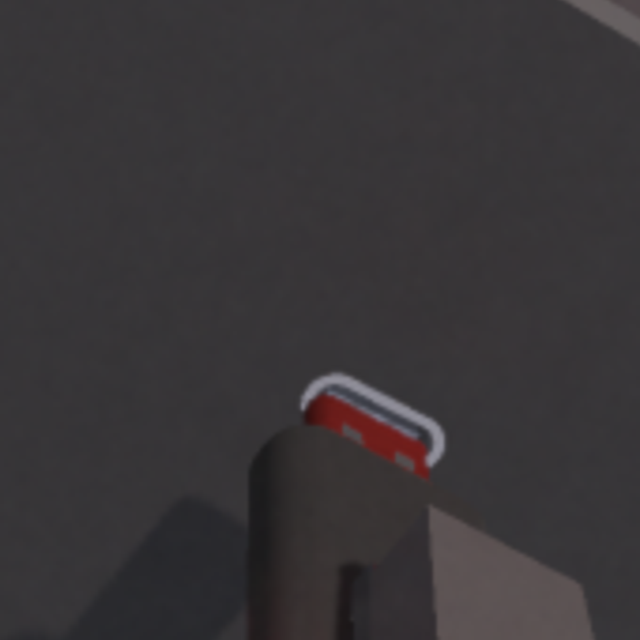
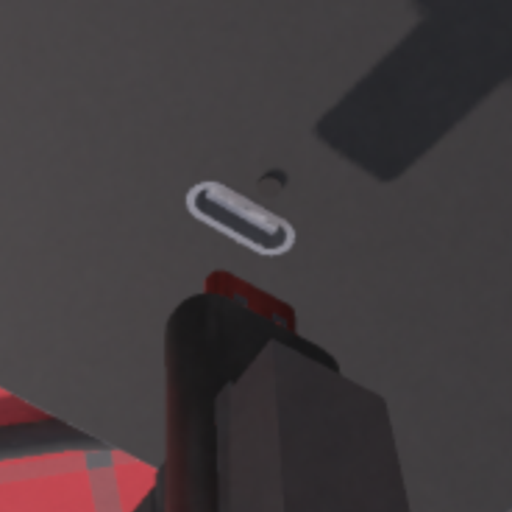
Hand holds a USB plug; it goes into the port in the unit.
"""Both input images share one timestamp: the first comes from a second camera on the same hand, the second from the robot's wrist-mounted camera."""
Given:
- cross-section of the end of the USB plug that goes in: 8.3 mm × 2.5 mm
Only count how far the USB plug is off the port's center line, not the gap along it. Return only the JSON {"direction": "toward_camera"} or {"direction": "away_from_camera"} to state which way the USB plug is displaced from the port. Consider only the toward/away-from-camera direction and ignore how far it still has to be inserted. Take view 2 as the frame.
{"direction": "away_from_camera"}
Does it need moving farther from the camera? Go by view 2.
No.
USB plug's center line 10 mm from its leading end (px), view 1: (369, 530)
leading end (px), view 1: (365, 431)
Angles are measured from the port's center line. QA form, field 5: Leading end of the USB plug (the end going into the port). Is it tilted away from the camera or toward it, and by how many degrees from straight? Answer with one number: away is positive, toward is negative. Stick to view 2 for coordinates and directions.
5°
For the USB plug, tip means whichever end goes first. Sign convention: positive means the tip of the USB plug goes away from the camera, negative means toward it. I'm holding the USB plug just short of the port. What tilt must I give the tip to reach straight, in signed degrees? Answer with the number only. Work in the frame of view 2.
-5
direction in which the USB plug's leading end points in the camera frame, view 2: [0.02, -0.66, 0.75]
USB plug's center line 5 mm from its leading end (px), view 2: (252, 333)
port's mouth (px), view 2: (240, 218)
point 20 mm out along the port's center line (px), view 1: (416, 594)
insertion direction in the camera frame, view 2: [0.11, -0.72, 0.69]
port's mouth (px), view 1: (373, 424)
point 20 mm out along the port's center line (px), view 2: (222, 381)
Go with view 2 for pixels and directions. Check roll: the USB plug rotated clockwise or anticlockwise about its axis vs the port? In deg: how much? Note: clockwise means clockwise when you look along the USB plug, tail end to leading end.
0°
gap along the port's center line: 6 mm
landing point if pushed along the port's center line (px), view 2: (255, 248)
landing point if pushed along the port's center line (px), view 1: (353, 381)
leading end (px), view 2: (250, 297)
